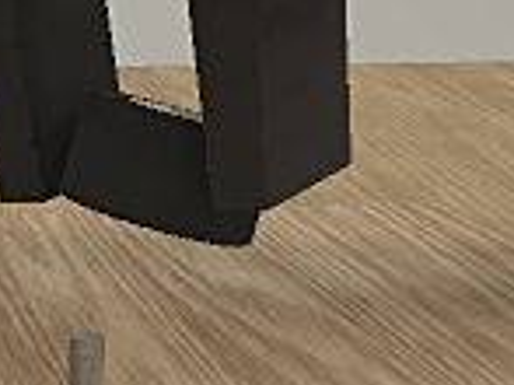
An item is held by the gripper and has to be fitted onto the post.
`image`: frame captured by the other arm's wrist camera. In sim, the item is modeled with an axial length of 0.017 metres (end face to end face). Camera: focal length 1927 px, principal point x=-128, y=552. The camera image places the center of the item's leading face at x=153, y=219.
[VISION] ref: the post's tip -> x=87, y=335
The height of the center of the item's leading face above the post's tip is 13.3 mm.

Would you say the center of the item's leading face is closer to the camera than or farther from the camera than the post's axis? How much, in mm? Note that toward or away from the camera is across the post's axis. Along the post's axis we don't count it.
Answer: 22.2 mm farther
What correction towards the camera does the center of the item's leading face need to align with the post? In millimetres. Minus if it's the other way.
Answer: 22.2
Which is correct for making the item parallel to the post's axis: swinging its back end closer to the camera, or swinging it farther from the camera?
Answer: closer
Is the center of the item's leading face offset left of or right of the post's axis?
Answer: right
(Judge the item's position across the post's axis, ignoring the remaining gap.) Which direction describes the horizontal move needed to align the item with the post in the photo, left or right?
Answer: Left
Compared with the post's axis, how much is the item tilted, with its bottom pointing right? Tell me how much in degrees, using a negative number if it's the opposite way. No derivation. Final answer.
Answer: -14.7
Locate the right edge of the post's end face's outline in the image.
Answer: x=105, y=336
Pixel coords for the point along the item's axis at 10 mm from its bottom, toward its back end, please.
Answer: x=172, y=158
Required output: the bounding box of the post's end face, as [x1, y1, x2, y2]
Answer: [69, 331, 105, 340]
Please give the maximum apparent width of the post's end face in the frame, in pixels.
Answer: 36
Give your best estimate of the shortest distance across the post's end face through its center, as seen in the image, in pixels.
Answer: 9
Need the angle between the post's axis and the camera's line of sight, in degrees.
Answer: 74.8
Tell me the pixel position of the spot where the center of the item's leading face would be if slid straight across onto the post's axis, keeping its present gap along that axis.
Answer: x=89, y=249
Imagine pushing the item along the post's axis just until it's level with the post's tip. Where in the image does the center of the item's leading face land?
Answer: x=150, y=301
